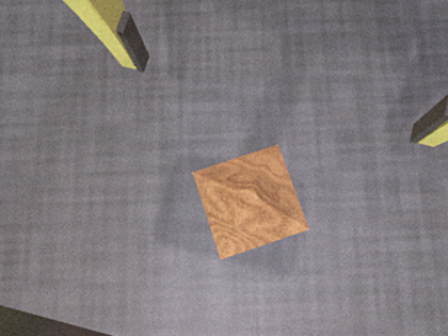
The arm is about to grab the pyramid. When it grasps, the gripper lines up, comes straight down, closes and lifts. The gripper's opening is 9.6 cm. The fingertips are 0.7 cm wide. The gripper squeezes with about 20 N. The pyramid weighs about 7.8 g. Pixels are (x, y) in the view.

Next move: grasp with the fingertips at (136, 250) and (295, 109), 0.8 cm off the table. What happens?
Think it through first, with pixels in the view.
Way in: clear.
The fingers overlap it by 0.3 cm from their tips.
They meet a corner or a slope.
That's too steep for friction to hold.
Answer: It slips out of the fingers as they lift.
